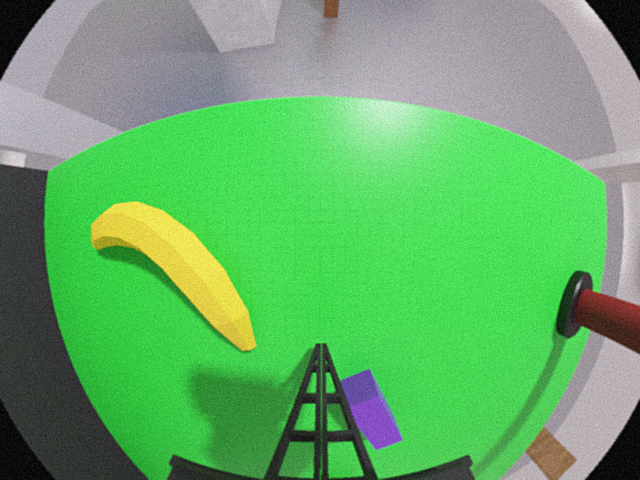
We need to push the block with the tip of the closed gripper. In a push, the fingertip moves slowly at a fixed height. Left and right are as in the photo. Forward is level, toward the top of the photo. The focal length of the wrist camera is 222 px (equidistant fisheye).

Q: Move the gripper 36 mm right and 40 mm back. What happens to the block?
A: It slides, and turns clockwise by about 10° (seen from above).

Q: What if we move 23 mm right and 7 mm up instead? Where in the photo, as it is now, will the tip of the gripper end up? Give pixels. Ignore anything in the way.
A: [357, 350]

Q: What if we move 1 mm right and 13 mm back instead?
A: [323, 361]

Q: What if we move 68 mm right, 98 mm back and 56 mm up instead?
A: [413, 474]

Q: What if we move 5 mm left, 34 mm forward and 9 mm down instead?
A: [312, 294]

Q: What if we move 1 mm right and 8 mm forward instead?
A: [322, 335]
